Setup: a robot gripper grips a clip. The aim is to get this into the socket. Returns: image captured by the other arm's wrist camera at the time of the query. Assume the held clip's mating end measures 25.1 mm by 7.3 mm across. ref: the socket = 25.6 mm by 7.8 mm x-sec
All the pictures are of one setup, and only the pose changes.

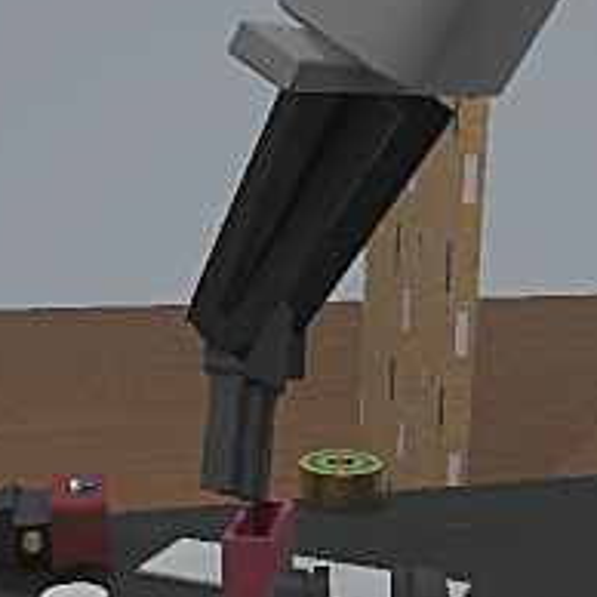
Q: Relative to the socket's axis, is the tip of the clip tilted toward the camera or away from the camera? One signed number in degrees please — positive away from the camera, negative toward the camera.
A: -24
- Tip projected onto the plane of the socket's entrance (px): (235, 517)
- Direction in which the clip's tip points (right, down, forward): [-0.08, 0.99, -0.08]

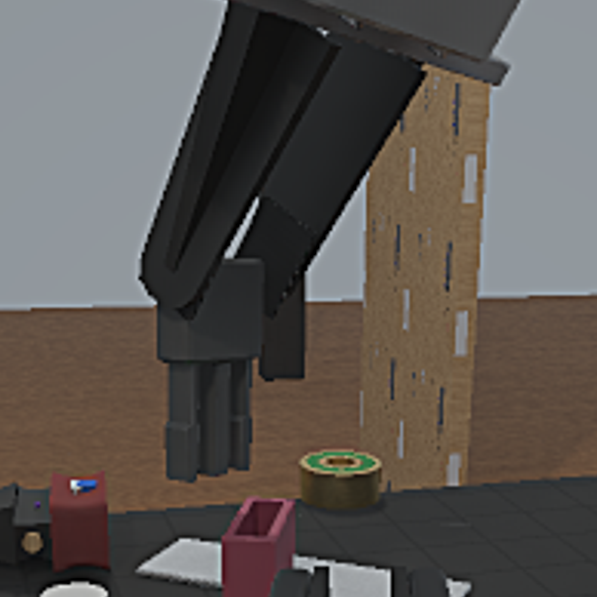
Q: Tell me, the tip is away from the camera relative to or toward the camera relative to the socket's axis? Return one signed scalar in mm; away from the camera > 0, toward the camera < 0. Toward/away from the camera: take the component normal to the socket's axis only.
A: 1.6
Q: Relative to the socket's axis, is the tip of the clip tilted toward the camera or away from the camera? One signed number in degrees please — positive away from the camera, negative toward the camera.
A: -7
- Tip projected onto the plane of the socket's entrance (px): (209, 515)
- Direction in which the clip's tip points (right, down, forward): [-0.05, 0.97, 0.23]

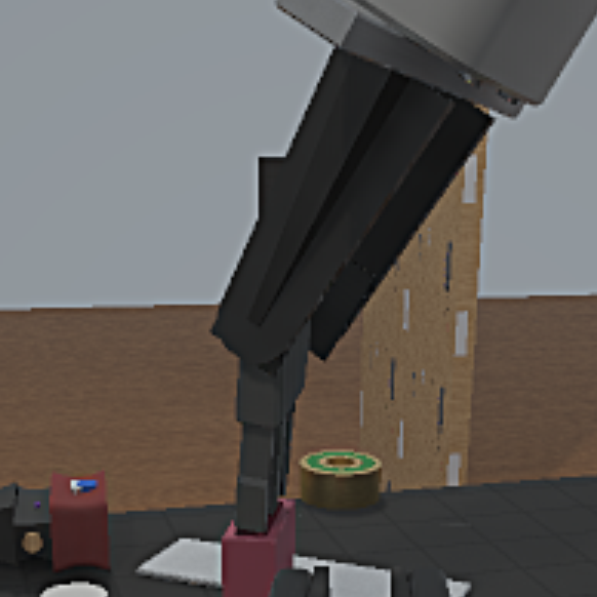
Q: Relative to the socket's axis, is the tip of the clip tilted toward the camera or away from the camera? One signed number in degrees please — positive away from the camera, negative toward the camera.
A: 8
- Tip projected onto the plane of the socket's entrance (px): (260, 517)
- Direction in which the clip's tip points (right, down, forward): [-0.13, 0.88, 0.46]

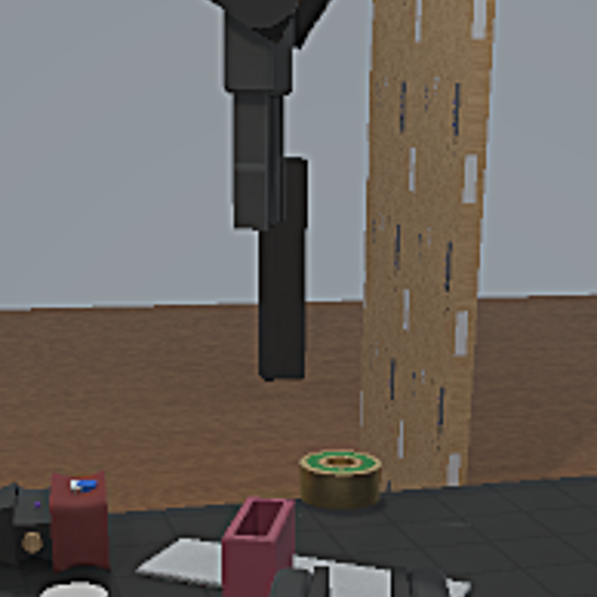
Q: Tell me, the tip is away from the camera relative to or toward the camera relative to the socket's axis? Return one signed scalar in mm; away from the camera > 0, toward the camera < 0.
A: 0.0
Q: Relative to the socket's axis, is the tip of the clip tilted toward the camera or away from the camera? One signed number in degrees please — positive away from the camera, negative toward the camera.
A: 0
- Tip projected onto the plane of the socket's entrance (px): (260, 517)
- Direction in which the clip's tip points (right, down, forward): [-0.03, 0.94, 0.35]

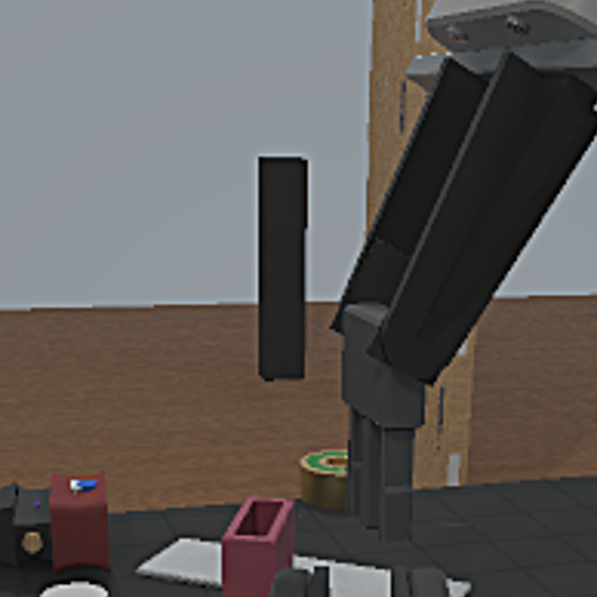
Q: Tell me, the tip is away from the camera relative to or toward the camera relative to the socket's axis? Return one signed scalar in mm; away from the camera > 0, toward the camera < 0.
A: -4.6
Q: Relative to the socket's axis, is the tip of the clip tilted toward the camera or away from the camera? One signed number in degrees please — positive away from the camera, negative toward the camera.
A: 0
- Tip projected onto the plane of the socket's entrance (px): (377, 526)
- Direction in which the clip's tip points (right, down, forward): [-0.03, 0.94, 0.35]

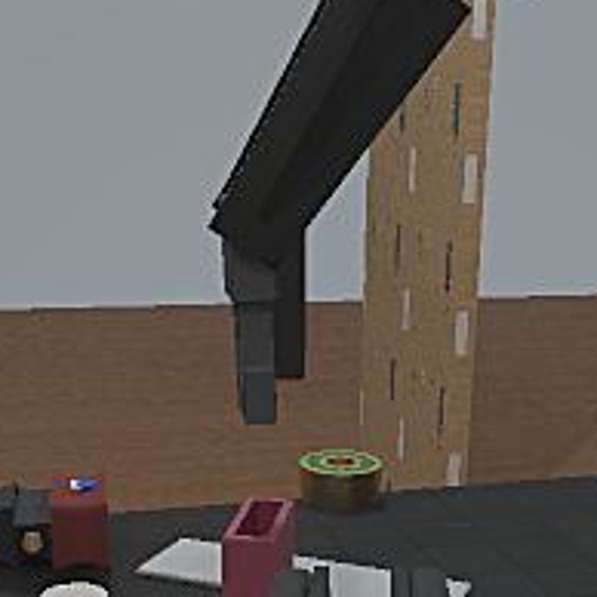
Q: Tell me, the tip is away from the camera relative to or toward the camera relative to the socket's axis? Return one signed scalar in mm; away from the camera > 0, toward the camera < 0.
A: 2.3
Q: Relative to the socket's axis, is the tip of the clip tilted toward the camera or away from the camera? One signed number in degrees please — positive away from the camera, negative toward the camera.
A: -4
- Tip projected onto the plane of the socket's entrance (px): (257, 514)
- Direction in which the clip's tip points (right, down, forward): [0.03, 0.96, 0.29]

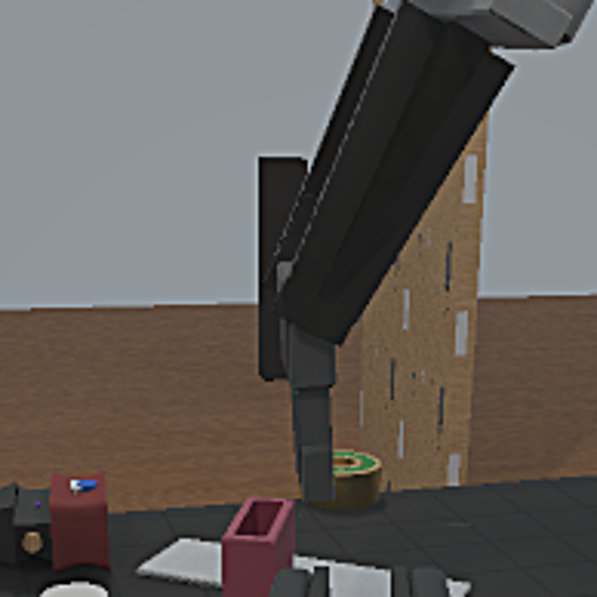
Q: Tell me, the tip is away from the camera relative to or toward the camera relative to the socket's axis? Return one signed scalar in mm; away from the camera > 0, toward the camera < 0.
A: -1.9
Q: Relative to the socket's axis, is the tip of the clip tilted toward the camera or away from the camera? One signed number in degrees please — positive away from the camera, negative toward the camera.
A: 2
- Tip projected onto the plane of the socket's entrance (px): (314, 520)
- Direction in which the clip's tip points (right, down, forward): [0.04, 0.92, 0.39]

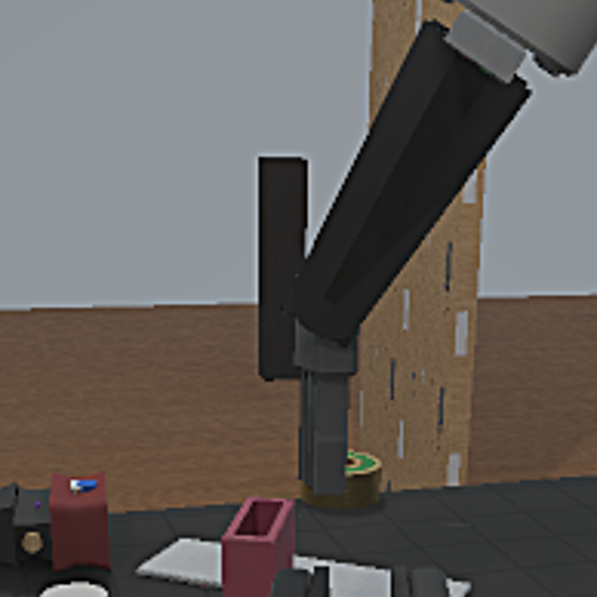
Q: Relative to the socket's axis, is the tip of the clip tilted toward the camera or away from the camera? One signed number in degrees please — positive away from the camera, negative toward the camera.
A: -9
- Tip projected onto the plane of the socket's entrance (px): (320, 519)
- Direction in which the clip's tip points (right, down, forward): [-0.04, 0.98, 0.19]
